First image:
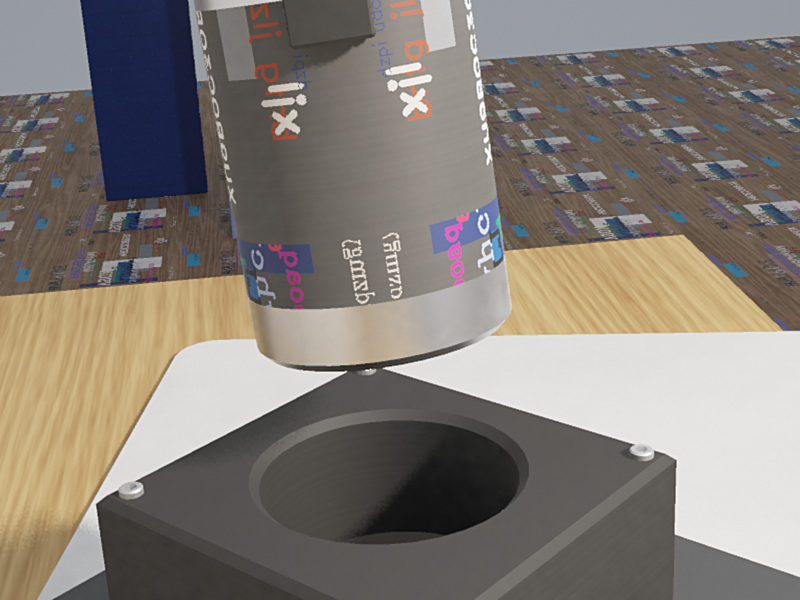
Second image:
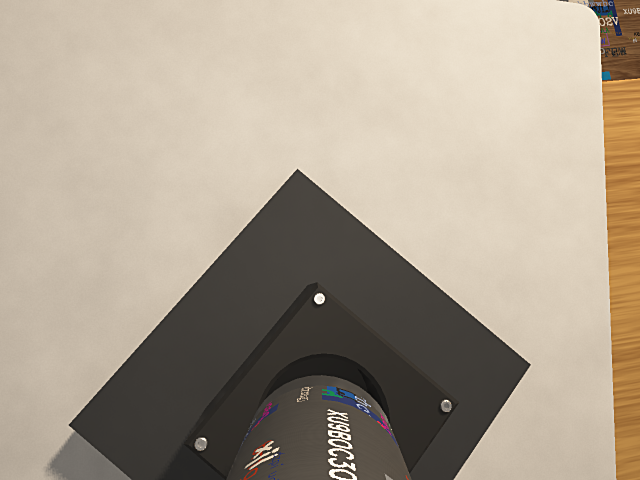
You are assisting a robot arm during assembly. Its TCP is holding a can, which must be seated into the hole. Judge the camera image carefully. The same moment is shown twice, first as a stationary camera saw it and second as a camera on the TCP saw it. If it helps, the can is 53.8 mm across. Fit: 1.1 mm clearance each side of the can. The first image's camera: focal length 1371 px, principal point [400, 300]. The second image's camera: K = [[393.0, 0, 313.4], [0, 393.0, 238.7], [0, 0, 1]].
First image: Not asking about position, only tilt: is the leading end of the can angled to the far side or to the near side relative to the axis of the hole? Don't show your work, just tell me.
near side

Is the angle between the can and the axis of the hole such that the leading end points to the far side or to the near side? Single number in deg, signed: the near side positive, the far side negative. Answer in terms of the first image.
7

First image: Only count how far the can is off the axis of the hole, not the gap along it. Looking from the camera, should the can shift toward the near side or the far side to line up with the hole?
Near side

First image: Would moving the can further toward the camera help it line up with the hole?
Yes

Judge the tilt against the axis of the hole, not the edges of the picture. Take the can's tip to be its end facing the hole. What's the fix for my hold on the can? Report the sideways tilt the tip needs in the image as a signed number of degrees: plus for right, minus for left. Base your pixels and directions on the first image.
-6°

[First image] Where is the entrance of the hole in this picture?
[388, 470]

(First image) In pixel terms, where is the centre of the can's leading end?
[385, 333]

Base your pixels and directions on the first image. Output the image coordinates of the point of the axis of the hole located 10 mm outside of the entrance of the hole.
[386, 428]

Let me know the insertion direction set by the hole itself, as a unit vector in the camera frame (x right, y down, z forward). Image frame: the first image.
[0.05, 0.93, 0.36]

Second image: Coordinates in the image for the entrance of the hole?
[323, 423]

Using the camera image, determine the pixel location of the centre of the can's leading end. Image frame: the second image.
[320, 448]

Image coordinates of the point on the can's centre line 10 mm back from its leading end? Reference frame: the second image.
[319, 462]

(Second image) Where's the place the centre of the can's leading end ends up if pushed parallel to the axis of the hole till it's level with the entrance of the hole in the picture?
[312, 422]

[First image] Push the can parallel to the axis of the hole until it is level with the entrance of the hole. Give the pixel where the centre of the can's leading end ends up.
[392, 459]

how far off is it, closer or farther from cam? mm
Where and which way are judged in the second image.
closer, 2.5 mm
